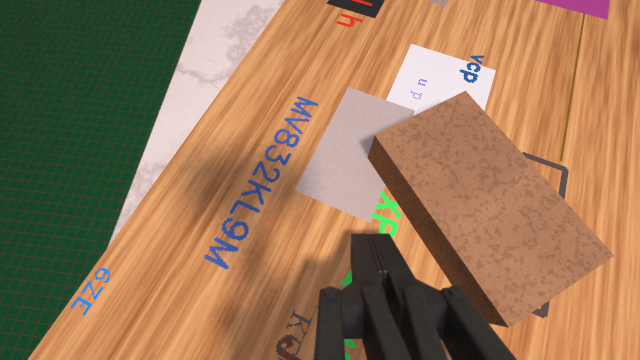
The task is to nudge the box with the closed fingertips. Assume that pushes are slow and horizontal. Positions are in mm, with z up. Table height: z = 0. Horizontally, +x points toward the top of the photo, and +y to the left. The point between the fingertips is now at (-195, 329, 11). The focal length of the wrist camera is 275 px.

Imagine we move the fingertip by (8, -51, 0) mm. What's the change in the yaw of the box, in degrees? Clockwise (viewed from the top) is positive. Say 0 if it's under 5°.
-21

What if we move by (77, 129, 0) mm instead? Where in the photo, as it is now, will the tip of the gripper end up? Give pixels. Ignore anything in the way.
(158, 122)

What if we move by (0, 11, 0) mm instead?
(349, 246)
